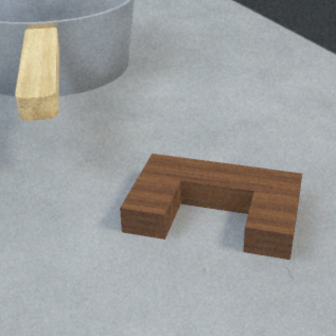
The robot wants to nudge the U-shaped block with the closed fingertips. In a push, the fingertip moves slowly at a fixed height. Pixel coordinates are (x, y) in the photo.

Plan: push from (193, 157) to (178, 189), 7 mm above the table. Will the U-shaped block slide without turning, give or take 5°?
No.
